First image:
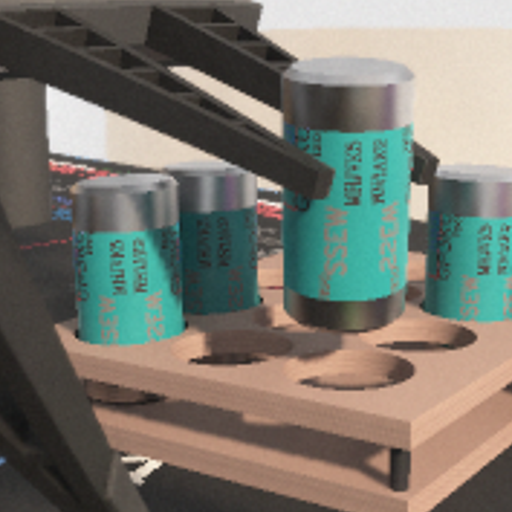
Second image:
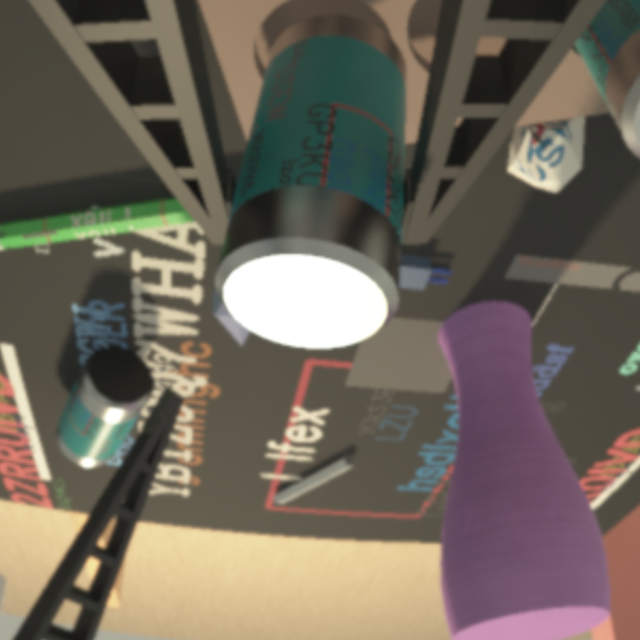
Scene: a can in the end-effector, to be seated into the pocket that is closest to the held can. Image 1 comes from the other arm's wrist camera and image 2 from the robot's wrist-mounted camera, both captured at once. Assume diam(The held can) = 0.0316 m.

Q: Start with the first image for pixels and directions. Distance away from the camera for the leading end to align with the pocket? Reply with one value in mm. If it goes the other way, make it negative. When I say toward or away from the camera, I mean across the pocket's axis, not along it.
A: -5.5
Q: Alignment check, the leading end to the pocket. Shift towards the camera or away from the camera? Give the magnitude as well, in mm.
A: Towards, 5.5 mm
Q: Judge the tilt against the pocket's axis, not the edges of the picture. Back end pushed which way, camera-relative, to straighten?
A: Away from the camera.
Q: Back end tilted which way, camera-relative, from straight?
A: Toward the camera.
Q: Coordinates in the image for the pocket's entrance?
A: (348, 368)
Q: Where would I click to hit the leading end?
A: (344, 312)
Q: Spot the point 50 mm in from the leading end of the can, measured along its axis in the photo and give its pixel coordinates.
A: (347, 125)
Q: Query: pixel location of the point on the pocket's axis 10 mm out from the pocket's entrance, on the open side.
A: (349, 331)
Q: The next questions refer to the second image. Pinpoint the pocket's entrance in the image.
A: (323, 53)
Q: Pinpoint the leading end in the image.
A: (337, 66)
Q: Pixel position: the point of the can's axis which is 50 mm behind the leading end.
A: (314, 236)
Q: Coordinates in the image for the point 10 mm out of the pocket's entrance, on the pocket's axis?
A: (324, 75)
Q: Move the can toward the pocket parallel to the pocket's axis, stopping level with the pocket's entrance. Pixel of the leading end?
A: (336, 37)
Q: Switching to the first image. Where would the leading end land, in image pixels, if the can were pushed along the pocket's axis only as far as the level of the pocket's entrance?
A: (343, 362)
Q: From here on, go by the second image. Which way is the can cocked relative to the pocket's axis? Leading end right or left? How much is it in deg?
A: Right, 6 degrees
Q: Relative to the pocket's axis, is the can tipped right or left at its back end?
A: Left
